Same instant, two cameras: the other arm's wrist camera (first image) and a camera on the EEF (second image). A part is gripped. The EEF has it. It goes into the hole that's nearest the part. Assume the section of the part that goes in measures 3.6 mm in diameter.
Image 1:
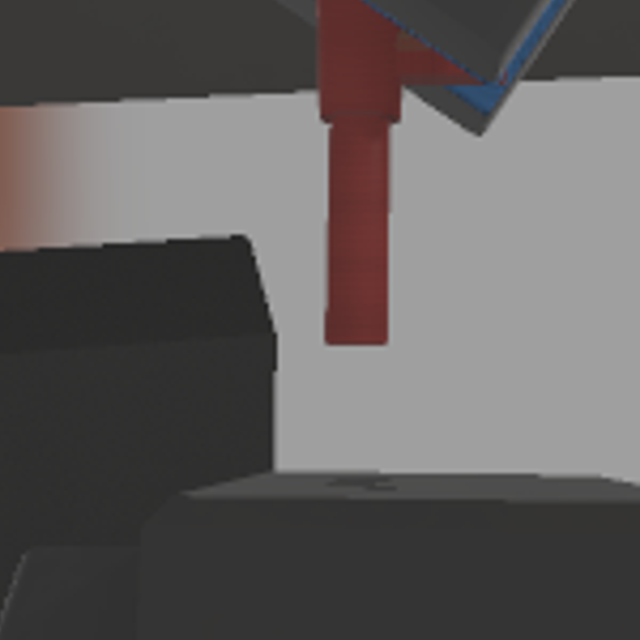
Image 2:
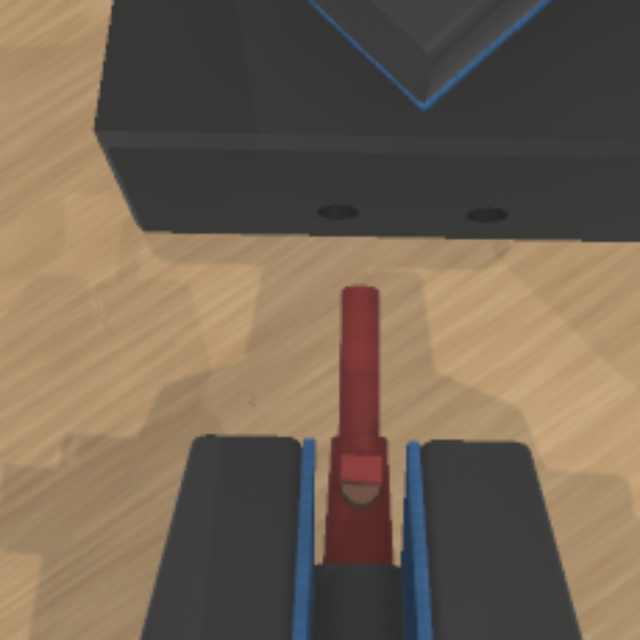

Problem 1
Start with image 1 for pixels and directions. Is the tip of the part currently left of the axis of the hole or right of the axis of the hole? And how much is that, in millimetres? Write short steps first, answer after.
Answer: Tip at (356, 344), hole at (370, 479)
Gap along the axis ≈ 7.2 mm
Pushed straight in, it lands at (353, 480)
Its miss has a component of 16.2 px left
Scale that way ≈ 17.88 px/mm
Offset = 16.2 / 17.88 = 0.9 mm
=> 0.9 mm left
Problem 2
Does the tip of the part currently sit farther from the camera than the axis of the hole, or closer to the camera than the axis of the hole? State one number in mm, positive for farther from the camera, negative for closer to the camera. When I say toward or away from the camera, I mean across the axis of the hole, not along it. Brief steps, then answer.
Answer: Image 1: tip at (356, 344), hole at (370, 479)
Image 2: tip at (360, 290), hole at (337, 212)
Let g be the gap along the axis, d the offset away from image 1's camera, and s the offset to the right in image 1
s ≈ -0.9 mm
In image 1 it looks 7.1 mm out along the axis: 1.0 g + 0.02 d = 7.1
In image 2 it looks 2.2 mm across the axis (right is positive): -1.0 d - 0.03 s = 2.2
Solving: g = 7.1 mm, d = -2.2 mm
=> -2.2
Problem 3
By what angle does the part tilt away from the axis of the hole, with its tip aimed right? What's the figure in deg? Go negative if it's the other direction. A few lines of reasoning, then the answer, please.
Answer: Tip at (356, 344)
10 mm back along its center line: (359, 166)
If it were straight, that would be at (359, 166)
The difference has a component of 0.0 px right
At about 17.0 px/mm, that's 0.0 / 17.0 = 0.0 mm
Its tail end leans asin(0.0 / 10) = 0° that way
=> 0
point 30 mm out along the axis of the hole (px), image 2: (330, 571)
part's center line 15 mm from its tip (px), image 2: (359, 467)
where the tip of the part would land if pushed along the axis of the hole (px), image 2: (361, 215)
